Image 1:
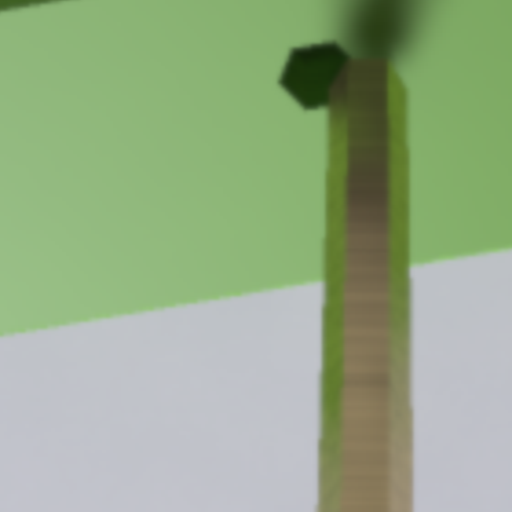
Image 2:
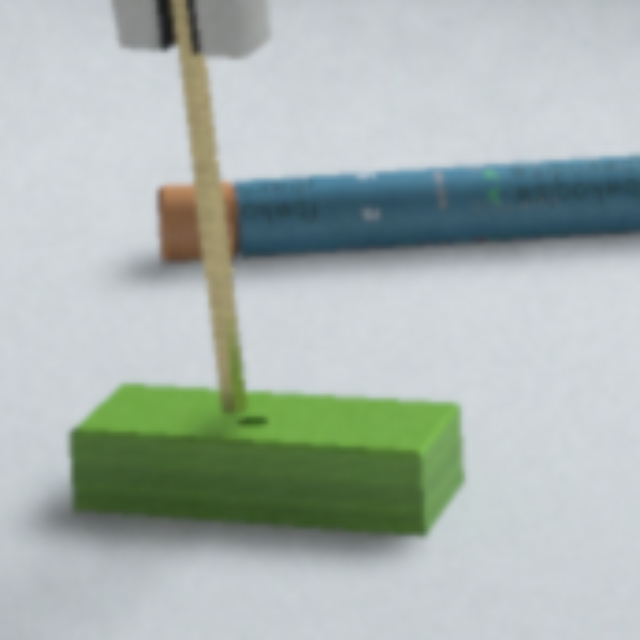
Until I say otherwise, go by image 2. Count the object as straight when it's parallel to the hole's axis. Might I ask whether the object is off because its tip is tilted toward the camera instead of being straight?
No
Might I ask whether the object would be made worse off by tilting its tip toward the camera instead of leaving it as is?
No
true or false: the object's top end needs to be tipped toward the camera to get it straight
false
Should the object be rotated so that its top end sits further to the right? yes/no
yes
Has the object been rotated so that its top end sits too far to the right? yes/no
no
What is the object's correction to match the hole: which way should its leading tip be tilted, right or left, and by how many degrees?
Left, 3 degrees
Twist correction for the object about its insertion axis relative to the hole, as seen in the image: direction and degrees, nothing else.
counterclockwise 11°
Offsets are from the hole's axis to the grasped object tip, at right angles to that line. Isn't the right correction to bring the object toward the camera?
Yes
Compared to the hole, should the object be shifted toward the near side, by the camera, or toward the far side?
Toward the near side, 1 mm.
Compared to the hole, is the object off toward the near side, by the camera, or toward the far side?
Toward the far side, 1 mm.
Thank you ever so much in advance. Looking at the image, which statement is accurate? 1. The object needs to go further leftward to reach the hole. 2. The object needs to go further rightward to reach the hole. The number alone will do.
2
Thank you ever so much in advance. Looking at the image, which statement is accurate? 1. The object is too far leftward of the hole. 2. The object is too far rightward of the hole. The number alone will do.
1
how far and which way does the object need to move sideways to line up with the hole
2 mm right
